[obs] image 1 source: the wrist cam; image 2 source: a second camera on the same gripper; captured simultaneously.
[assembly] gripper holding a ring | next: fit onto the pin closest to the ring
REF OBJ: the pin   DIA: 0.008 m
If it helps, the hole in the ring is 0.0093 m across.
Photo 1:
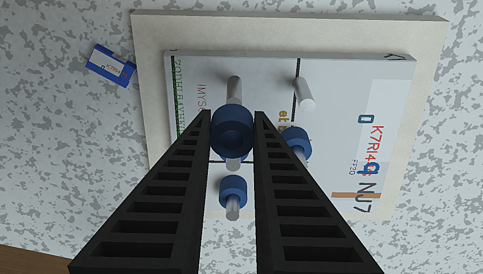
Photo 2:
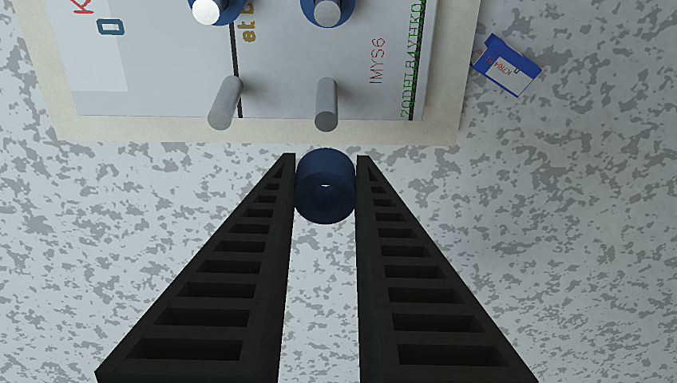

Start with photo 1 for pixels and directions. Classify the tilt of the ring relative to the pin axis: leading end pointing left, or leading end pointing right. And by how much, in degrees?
0°
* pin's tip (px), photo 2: (326, 121)
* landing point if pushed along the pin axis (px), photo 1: (233, 96)

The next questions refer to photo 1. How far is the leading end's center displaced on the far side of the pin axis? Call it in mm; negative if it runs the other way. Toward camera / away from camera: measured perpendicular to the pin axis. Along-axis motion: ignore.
-4.2

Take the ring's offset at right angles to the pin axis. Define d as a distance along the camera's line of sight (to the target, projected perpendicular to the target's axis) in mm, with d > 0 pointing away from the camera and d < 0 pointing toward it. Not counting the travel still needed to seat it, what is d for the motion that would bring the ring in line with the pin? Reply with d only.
4.2
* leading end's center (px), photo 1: (232, 121)
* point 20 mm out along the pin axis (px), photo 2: (325, 152)
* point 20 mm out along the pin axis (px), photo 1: (233, 124)
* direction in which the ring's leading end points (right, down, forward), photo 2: [-0.01, -0.54, 0.84]

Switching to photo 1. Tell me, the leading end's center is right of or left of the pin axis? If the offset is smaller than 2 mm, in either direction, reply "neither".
neither
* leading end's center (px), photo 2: (325, 173)
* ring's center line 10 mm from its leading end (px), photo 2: (325, 191)
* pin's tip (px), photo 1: (233, 104)
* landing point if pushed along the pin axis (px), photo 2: (326, 132)

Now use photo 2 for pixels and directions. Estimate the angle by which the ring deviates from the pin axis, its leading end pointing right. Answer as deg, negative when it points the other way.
0

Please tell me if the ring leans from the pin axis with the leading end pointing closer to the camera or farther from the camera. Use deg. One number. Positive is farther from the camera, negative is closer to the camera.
2
